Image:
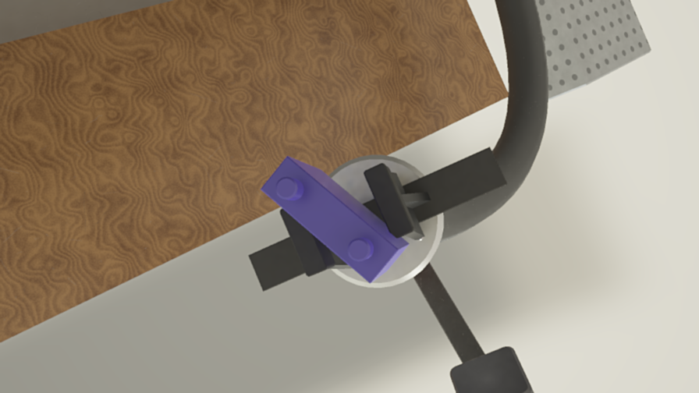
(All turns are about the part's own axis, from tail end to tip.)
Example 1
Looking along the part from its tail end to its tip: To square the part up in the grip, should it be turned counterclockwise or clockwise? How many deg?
26 deg counterclockwise
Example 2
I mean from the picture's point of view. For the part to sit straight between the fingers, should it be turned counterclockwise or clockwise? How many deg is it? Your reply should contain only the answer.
26 deg clockwise
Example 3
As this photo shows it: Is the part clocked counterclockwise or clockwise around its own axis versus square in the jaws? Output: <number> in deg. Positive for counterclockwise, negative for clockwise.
26
